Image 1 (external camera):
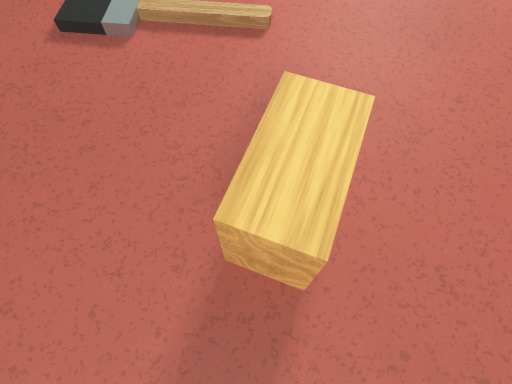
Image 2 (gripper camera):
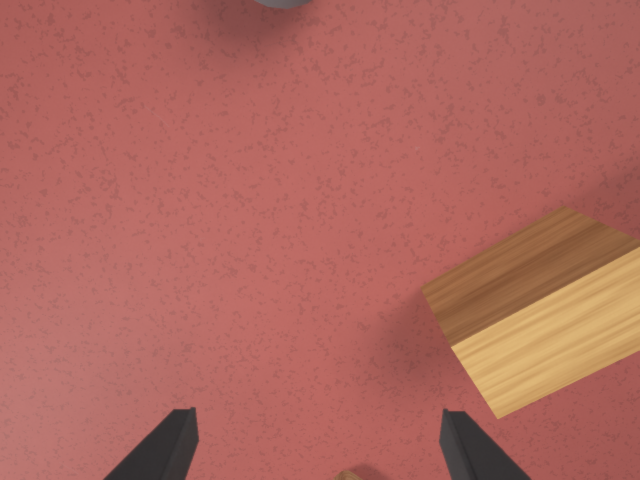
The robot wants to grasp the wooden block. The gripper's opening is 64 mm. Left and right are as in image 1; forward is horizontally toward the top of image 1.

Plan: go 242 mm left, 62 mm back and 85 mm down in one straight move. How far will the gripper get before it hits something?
All the way
